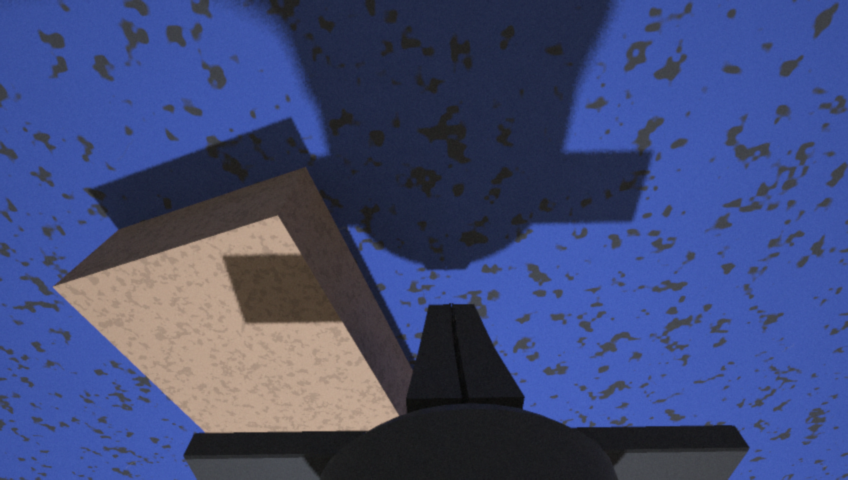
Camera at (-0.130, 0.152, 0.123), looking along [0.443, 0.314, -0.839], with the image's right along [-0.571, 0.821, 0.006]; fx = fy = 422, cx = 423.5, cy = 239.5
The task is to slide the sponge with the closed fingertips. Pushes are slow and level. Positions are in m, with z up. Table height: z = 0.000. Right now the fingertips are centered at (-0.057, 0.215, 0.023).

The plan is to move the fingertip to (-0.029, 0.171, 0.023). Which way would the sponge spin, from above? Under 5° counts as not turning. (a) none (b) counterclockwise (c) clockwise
b

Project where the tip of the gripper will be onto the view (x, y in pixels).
(286, 318)

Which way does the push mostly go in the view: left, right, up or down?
left

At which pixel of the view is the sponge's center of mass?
(277, 346)

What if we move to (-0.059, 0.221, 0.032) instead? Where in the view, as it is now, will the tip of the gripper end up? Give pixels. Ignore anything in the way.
(472, 345)

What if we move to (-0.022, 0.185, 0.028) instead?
(314, 360)

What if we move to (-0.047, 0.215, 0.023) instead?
(432, 340)

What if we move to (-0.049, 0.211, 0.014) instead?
(427, 313)

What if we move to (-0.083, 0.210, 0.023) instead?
(491, 261)
